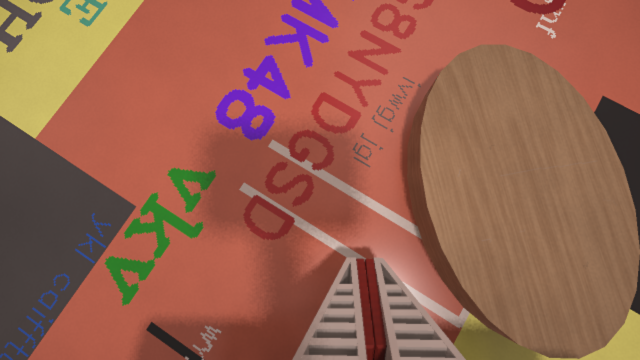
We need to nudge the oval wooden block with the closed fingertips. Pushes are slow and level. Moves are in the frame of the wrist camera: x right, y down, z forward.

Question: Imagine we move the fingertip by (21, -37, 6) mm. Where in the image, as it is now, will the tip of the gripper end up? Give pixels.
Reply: (429, 147)

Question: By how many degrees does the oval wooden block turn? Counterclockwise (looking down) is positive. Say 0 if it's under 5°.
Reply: -17

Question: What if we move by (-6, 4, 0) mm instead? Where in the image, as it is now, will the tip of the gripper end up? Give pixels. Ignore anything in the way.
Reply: (341, 284)
